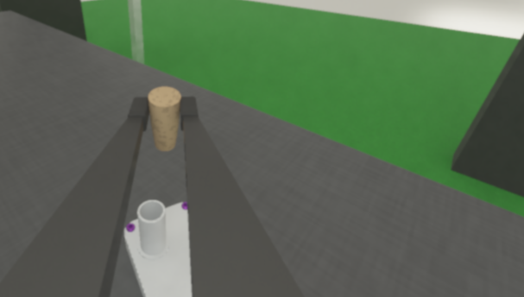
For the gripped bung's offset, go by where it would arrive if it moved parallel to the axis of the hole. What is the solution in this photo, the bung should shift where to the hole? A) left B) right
A

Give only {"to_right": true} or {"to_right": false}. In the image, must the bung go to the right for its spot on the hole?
{"to_right": false}

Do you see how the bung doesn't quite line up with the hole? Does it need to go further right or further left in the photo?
It needs to go further left.

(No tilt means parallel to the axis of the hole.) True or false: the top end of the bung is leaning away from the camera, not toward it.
False

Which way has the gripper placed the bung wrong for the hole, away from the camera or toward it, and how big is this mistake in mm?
Toward the camera, 6 mm.

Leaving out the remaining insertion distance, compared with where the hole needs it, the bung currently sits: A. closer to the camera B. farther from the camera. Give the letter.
A

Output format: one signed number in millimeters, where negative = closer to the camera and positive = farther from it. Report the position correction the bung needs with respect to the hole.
6
